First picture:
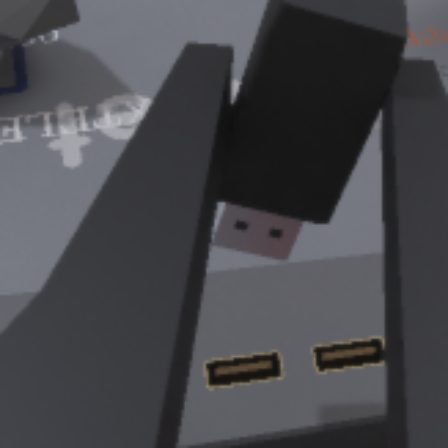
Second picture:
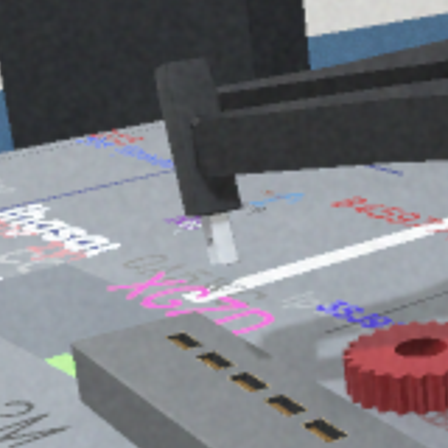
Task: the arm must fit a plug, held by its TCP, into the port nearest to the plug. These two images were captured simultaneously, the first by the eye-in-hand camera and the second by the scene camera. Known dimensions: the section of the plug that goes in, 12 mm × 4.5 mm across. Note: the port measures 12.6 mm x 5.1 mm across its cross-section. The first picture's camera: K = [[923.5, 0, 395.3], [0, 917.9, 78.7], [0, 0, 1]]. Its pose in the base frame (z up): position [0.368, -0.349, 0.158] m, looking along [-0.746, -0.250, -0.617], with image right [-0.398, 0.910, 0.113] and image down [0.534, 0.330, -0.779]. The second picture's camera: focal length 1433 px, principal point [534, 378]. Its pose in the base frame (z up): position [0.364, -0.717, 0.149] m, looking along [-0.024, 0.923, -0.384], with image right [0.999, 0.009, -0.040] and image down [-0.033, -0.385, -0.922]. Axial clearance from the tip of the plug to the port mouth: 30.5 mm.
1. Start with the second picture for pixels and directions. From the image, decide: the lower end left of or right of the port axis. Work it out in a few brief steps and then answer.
Lower end at [224, 263], port at [248, 382]
Gap along the axis ≈ 30.5 mm
Pushed straight in, it lands at [240, 383]
Its miss has a component of 8.7 px left
Scale that way ≈ 4.2 px/mm
Offset = 8.7 / 4.2 = 2.1 mm
Final answer: Left
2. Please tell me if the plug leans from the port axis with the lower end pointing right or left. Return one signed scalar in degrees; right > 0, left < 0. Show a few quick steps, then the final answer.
Lower end at [224, 263]
30 mm back along its center line: [196, 136]
If it were straight, that would be at [208, 137]
The difference has a component of 11.9 px left
At about 4.47 px/mm, that's 11.9 / 4.47 = 2.7 mm
Its back end leans asin(2.7 / 30) = 5° that way, so its lower end points right
Final answer: 5
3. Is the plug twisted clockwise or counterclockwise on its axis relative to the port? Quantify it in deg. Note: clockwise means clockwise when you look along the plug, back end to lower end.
Clockwise, 12°
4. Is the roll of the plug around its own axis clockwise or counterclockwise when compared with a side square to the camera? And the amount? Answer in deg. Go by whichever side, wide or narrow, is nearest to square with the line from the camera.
Counterclockwise, 10°
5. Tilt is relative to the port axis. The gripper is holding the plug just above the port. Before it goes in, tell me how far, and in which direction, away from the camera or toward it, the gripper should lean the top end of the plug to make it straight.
13 degrees, toward the camera
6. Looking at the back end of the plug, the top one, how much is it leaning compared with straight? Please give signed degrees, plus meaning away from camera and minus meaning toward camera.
+13°
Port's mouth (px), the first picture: [244, 369]
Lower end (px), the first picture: [249, 243]
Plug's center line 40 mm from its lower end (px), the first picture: [330, 41]
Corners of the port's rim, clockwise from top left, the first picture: [205, 362], [278, 352], [282, 377], [208, 387]
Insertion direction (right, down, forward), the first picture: [-0.11, 0.78, 0.62]
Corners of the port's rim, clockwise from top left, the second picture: [227, 377], [246, 372], [270, 386], [251, 392]
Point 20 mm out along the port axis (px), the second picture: [239, 304]
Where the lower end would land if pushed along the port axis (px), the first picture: [247, 359]
